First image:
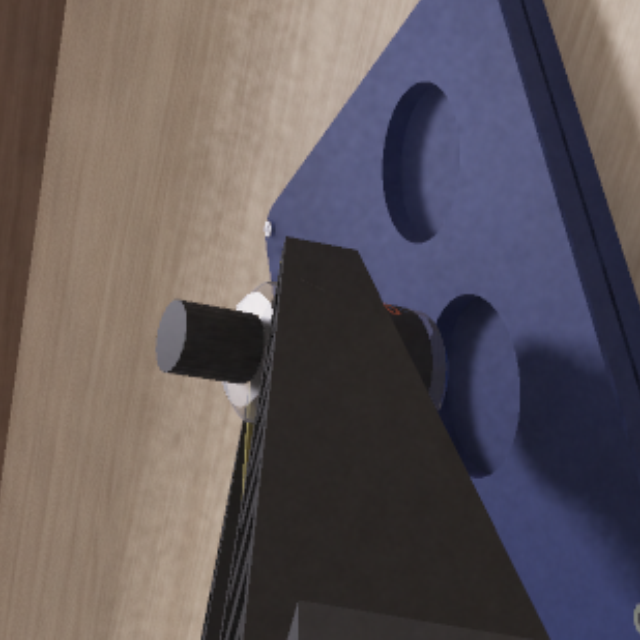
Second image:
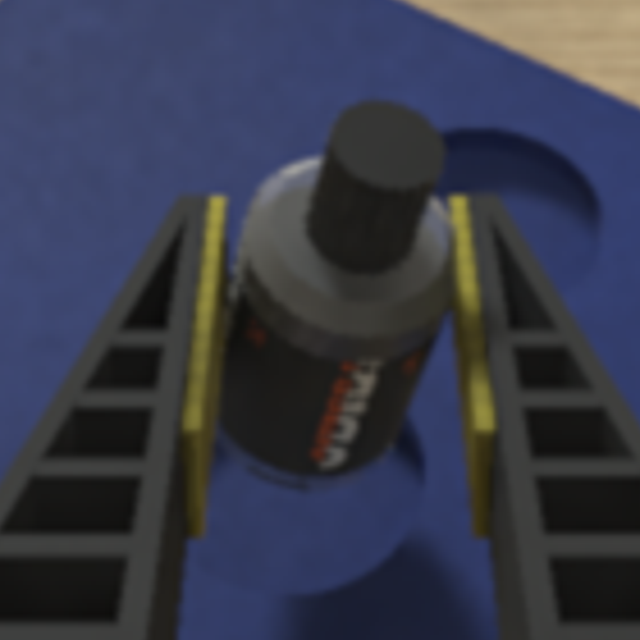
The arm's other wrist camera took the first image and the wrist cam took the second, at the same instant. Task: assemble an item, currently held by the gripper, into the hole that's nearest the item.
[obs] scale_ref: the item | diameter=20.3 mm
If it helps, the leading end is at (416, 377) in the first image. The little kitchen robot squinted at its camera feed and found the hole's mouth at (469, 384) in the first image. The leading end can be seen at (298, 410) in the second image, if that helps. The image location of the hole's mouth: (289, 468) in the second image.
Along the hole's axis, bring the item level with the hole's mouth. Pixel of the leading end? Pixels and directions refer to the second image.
(300, 462)
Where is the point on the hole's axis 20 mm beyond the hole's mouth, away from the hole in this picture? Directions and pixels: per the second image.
(285, 355)
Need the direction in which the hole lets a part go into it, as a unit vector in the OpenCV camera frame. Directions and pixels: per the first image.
[0.92, 0.06, 0.38]
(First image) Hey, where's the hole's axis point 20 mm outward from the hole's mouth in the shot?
(355, 387)
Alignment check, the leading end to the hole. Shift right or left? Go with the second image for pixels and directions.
left
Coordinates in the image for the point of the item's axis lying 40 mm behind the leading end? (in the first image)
(181, 337)
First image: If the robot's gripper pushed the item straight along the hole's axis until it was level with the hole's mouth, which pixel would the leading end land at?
(469, 376)
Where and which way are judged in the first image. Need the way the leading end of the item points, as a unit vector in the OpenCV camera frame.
[0.86, 0.23, 0.45]
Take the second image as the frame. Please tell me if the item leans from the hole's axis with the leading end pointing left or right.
left
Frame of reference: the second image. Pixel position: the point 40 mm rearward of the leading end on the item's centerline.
(383, 156)
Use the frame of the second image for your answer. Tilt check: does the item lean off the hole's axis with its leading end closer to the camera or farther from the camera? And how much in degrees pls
farther, 1°
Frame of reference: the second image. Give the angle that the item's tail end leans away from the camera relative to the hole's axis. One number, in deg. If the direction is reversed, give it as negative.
-1
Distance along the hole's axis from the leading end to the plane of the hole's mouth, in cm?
0.96 cm
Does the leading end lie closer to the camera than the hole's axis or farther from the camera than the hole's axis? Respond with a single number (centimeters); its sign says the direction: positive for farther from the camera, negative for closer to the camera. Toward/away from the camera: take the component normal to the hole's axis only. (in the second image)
0.06
